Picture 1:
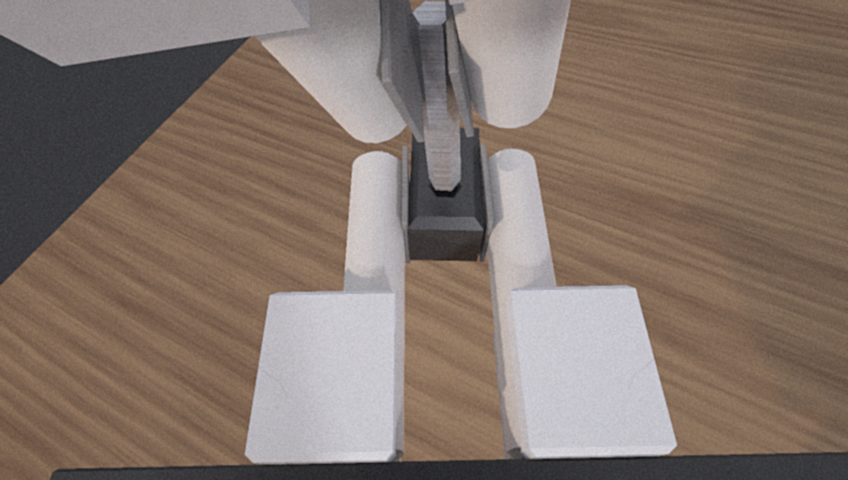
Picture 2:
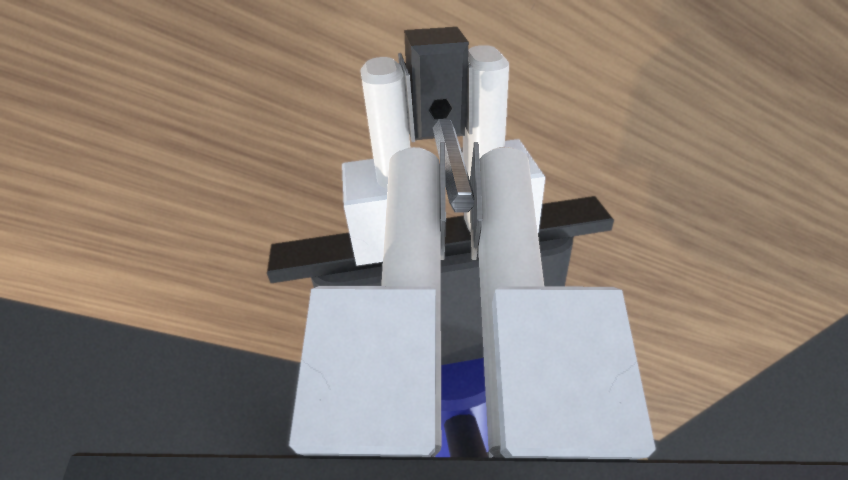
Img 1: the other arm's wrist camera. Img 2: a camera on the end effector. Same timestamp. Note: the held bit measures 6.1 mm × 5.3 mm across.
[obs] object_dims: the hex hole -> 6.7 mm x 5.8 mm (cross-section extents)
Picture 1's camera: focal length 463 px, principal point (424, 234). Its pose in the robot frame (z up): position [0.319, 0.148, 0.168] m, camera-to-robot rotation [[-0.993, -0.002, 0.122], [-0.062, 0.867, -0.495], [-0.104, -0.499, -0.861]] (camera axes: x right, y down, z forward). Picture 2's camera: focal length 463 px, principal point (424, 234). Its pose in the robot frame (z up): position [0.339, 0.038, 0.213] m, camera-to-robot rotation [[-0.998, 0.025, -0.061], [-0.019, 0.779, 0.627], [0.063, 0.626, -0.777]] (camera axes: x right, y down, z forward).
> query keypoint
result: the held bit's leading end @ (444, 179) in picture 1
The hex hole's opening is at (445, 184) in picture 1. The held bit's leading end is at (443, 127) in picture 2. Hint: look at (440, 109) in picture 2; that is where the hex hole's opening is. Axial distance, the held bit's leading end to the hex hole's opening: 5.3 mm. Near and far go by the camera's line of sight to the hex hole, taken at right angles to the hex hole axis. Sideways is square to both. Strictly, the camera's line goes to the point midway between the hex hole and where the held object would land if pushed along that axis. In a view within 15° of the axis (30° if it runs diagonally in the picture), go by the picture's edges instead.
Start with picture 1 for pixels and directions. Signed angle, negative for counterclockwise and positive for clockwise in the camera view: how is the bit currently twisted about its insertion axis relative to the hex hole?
5.9°
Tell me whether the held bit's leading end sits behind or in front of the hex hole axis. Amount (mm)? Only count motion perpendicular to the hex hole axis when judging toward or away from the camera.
2.7 mm in front
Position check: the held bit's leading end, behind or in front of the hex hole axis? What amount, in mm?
2.7 mm in front
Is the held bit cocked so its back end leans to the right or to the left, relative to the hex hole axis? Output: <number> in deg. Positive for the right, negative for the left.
-4.2
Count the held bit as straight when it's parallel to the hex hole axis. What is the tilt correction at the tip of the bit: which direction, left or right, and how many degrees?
Left, 4.2°
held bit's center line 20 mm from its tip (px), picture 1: (439, 103)
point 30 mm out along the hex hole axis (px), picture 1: (451, 67)
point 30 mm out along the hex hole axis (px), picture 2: (465, 165)
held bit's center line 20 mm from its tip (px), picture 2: (453, 165)
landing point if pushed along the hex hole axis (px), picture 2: (439, 119)
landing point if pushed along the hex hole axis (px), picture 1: (444, 195)
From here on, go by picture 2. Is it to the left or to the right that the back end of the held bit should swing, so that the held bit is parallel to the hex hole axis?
right
